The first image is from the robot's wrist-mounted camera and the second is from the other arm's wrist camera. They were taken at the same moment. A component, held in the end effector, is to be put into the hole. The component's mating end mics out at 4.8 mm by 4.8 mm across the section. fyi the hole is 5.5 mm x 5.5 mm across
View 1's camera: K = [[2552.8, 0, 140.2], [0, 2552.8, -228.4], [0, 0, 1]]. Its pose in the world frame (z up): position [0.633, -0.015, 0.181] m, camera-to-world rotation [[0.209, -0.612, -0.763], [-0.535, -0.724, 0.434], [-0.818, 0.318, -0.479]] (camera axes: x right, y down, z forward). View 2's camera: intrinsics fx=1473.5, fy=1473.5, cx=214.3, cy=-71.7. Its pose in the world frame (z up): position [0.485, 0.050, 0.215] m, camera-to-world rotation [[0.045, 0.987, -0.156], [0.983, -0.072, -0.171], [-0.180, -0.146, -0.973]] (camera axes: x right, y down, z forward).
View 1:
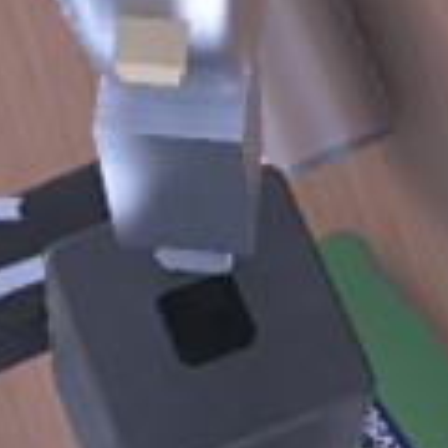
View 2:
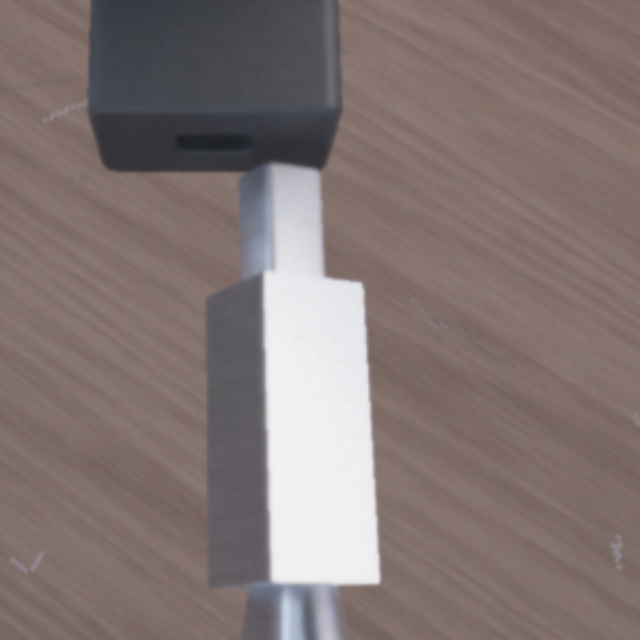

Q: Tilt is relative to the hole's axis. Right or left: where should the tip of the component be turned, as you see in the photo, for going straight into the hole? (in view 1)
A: left
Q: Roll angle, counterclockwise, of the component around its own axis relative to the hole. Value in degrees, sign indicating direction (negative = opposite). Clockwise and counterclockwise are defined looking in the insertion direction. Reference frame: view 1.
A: -28
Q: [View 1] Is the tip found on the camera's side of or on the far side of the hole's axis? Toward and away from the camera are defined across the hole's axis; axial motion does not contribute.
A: far side
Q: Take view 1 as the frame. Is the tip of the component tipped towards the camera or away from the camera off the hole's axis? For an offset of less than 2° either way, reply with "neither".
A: neither
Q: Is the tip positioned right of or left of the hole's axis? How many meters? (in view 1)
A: 0.001 m left
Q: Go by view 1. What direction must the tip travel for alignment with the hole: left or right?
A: right
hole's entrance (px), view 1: (207, 317)
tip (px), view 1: (198, 237)
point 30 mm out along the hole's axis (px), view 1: (221, 139)
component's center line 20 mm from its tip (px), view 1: (182, 122)
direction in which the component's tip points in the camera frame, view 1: [0.07, 0.50, 0.86]
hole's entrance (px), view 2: (214, 144)
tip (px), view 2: (279, 174)
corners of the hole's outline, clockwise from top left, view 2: (176, 134), (253, 134), (251, 154), (178, 154)
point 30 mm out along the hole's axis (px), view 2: (214, 595)
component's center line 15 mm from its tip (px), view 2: (285, 386)
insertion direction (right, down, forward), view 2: [0.00, -0.92, 0.39]
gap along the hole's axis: 0.002 m
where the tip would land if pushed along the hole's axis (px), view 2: (278, 148)
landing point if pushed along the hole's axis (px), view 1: (197, 247)
